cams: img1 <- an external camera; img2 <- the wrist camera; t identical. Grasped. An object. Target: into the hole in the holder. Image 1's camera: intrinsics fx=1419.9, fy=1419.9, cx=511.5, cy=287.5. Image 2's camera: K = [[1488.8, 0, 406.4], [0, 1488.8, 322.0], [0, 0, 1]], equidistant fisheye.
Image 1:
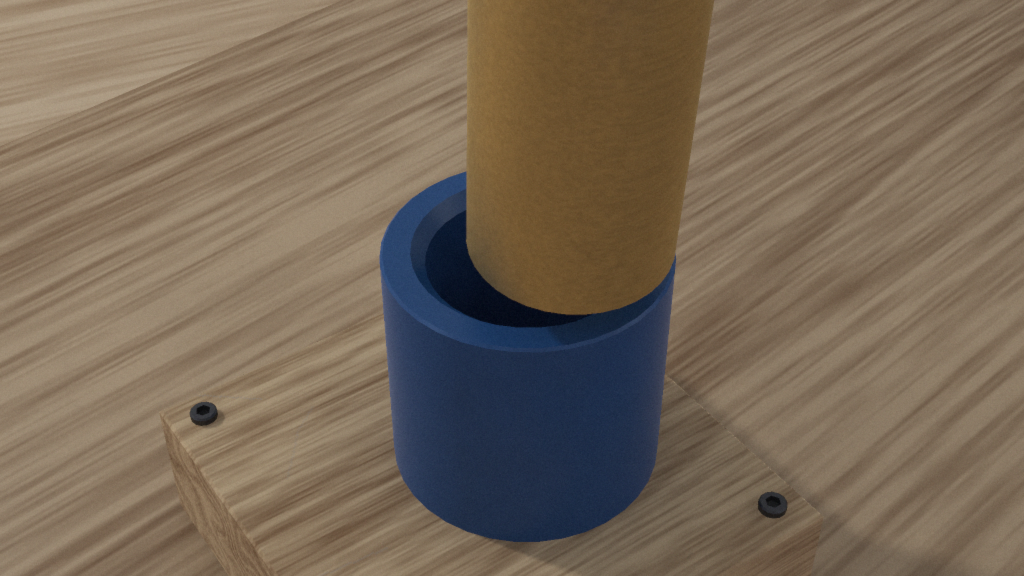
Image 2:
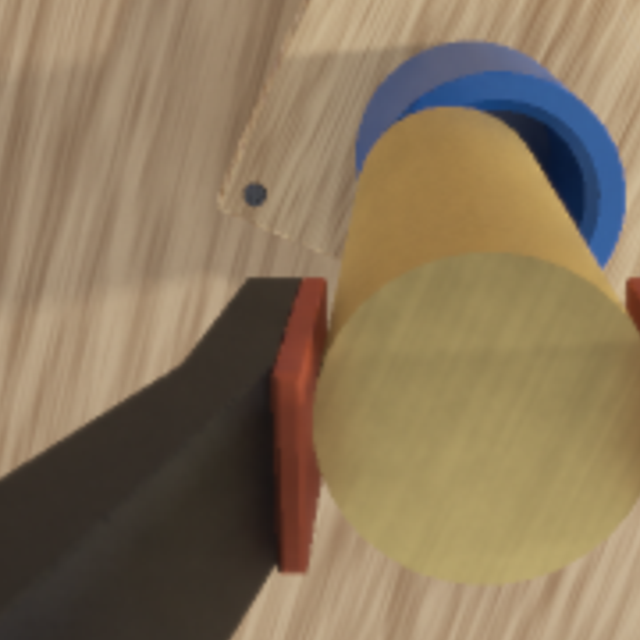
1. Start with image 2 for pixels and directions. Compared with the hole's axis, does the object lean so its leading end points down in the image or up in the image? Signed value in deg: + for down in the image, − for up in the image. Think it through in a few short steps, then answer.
Leading end at (449, 198)
50 mm back along its center line: (461, 267)
If it were straight, that would be at (490, 293)
The difference has a component of 25.6 px up in the image
At about 8.06 px/mm, that's 25.6 / 8.06 = 3.2 mm
Its back end leans asin(3.2 / 50) = 4° that way, so its leading end points down in the image
Final answer: 4
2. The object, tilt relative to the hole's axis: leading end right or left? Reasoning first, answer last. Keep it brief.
Leading end at (449, 198)
50 mm back along its center line: (461, 267)
If it were straight, that would be at (490, 293)
The difference has a component of 28.5 px left
At about 8.34 px/mm, that's 28.5 / 8.34 = 3.4 mm
Its back end leans asin(3.4 / 50) = 4° that way, so its leading end points right
Final answer: Right
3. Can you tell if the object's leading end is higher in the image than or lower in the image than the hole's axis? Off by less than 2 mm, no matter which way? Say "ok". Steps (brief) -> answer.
Leading end at (449, 198), hole at (496, 203)
Gap along the axis ≈ 7.0 mm
Pushed straight in, it lands at (445, 188)
Its miss has a component of 15.3 px up in the image
Scale that way ≈ 6.21 px/mm
Offset = 15.3 / 6.21 = 2.5 mm
Final answer: Higher
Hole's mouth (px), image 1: (527, 248)
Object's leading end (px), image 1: (571, 237)
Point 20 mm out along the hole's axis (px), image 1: (528, 130)
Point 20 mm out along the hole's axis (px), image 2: (514, 234)
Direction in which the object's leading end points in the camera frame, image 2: [0.00, -0.25, 0.97]
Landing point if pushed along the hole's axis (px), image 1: (569, 277)
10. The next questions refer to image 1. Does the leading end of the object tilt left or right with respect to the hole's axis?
Left
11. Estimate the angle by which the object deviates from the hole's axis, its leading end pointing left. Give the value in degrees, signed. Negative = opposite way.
2
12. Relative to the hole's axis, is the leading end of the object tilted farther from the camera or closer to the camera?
Farther
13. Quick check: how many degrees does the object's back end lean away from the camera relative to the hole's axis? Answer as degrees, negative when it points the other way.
-5
